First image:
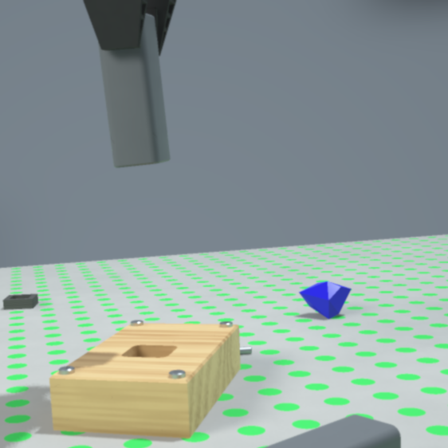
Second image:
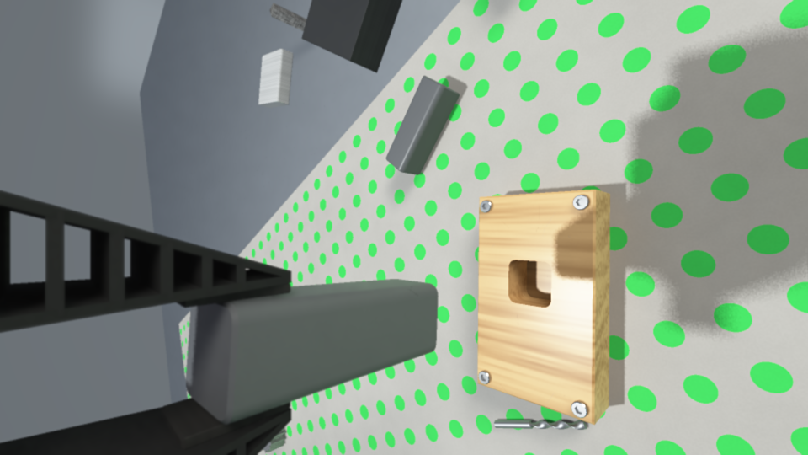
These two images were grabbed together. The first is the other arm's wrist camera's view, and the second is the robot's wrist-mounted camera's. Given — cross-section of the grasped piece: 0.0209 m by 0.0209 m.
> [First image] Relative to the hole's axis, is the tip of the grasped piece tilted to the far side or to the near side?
Far side
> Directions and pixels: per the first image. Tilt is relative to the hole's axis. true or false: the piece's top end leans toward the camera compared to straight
true
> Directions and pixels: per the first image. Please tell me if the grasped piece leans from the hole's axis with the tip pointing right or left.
Right
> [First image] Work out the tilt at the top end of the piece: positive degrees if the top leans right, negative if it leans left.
-3.8°
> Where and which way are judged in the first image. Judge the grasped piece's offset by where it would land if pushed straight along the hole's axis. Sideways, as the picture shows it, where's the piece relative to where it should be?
Too far right
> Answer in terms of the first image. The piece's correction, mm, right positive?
-1.4 mm
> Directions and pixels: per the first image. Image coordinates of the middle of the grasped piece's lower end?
(142, 164)
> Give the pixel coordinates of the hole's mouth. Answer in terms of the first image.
(149, 351)
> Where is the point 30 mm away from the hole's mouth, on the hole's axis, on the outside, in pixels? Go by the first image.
(146, 285)
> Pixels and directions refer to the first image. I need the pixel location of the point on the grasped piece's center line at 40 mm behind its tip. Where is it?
(131, 67)
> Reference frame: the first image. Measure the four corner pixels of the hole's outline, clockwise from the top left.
(118, 356), (134, 344), (179, 345), (166, 358)
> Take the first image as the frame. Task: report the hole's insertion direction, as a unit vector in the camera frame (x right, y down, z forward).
[0.05, 0.98, 0.19]
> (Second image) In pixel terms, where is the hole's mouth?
(529, 282)
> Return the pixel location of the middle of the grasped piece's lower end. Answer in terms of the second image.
(411, 313)
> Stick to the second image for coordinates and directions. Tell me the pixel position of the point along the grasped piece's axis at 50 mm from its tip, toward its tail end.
(258, 344)
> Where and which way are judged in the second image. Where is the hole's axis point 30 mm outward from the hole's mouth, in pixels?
(497, 290)
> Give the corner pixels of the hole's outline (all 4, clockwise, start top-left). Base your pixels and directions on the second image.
(508, 259), (551, 262), (551, 308), (508, 302)
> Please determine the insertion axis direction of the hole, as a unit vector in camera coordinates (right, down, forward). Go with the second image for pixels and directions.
[0.68, 0.02, 0.73]
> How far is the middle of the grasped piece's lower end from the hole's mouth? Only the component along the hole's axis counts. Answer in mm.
82.3 mm
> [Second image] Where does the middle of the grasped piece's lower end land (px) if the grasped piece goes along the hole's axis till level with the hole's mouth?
(527, 285)
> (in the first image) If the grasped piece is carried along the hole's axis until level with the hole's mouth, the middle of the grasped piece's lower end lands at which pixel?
(152, 350)
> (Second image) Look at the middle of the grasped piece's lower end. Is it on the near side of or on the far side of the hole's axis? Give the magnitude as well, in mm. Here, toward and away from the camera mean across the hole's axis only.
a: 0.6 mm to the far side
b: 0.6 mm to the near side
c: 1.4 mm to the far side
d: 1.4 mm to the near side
c
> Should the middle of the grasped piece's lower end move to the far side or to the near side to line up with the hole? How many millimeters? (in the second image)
Near side, 1.4 mm
